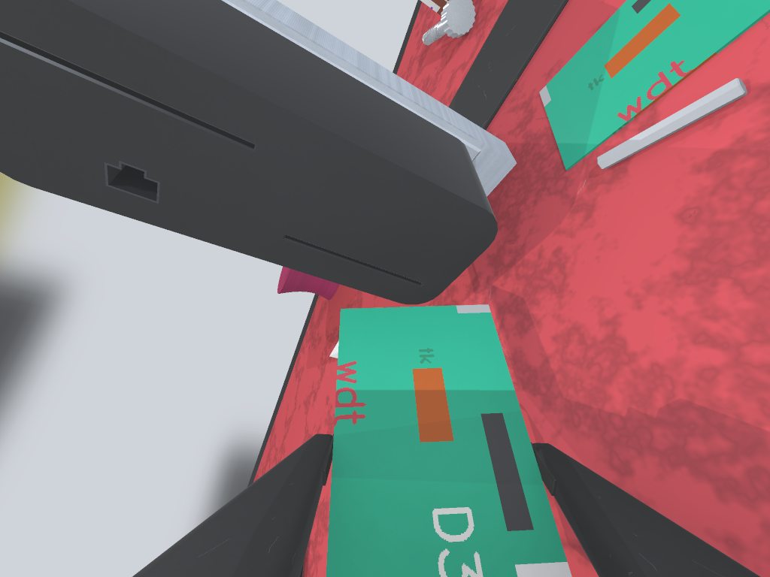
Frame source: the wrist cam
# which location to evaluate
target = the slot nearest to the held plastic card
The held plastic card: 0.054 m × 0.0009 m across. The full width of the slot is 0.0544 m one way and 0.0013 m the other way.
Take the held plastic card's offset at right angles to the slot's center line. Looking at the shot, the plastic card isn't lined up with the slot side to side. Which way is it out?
Right

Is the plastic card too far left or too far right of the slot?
right

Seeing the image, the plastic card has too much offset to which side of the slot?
The right

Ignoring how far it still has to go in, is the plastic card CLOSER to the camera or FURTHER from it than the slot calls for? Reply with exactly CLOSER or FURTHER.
FURTHER

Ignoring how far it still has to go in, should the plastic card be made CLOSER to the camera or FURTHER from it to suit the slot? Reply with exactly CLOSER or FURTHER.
CLOSER

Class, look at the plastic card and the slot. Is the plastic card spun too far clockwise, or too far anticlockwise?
anticlockwise

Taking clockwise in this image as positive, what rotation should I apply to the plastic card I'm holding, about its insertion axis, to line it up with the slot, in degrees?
+29°

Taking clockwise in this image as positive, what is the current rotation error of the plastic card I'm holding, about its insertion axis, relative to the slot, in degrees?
-29°
